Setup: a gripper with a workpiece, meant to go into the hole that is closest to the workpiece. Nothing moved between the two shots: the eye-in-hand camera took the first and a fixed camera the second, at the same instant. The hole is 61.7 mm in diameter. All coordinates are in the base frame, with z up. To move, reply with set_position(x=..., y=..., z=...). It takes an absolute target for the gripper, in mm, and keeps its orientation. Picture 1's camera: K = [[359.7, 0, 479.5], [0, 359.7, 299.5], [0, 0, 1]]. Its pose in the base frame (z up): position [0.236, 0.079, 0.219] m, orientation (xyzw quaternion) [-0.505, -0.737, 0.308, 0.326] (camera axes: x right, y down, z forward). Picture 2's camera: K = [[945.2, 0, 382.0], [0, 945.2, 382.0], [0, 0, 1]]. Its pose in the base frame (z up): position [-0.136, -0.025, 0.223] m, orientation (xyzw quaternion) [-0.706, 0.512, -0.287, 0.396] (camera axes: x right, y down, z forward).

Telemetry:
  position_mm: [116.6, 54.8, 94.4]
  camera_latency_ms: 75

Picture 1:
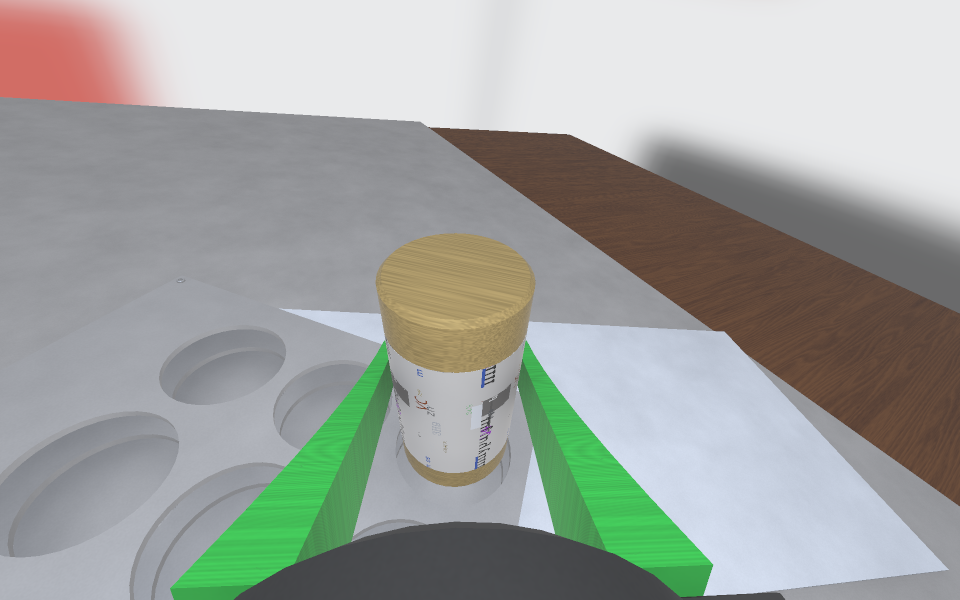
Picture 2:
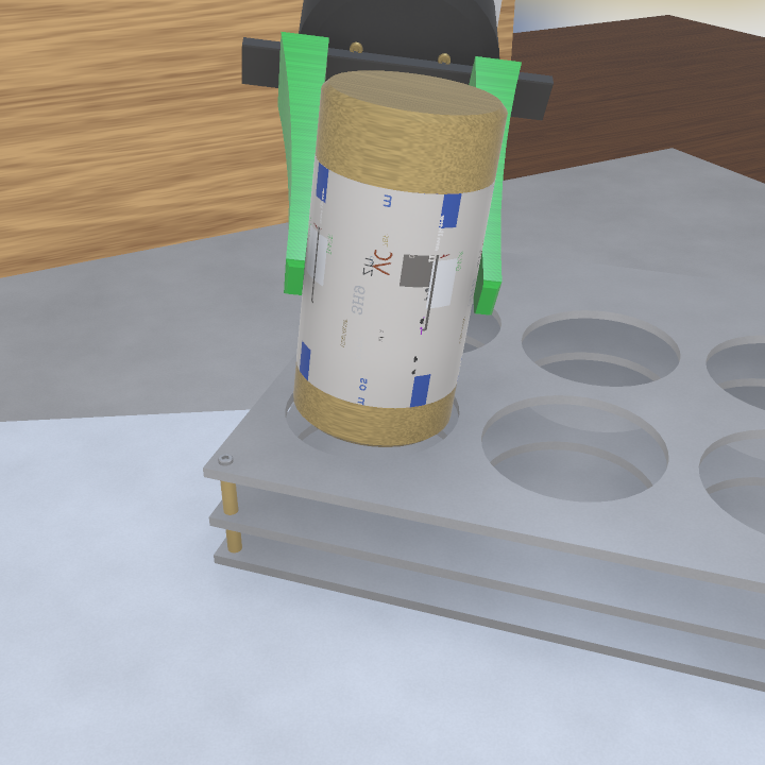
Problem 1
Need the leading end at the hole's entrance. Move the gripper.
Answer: set_position(x=120.3, y=55.9, z=90.9)
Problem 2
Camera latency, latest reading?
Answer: 75 ms
